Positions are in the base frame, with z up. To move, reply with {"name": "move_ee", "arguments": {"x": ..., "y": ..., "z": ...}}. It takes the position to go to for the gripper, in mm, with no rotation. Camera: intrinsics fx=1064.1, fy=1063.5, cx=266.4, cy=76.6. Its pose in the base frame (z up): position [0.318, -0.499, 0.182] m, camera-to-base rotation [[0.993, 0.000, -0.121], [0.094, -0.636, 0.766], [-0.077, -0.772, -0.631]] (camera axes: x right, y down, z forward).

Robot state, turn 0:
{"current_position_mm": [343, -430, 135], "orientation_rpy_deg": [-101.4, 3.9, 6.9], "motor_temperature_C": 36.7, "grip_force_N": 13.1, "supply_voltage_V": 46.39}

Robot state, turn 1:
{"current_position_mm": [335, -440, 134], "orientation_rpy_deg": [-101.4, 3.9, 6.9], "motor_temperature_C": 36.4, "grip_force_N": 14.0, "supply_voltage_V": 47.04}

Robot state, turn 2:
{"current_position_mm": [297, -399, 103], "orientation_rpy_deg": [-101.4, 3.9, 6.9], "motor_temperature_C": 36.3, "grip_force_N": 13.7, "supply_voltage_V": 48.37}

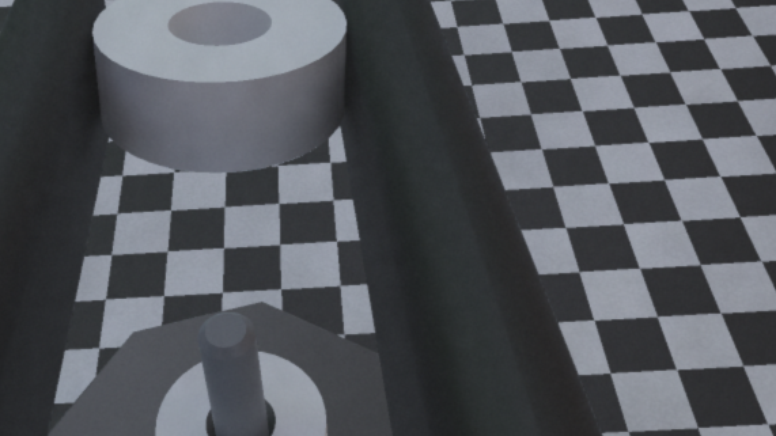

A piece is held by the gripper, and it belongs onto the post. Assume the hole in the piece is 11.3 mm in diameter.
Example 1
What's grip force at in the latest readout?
13.7 N

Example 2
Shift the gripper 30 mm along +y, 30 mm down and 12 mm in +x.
{"name": "move_ee", "arguments": {"x": 309, "y": -369, "z": 73}}

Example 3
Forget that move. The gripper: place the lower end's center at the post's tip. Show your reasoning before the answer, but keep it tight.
Now at [297, -399, 103]
Move by [-5, 5, -48]
x: 297 - 5 = 292
y: -399 + 5 = -394
z: 103 - 48 = 55
So: {"name": "move_ee", "arguments": {"x": 292, "y": -394, "z": 55}}

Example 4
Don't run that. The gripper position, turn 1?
[335, -440, 134]
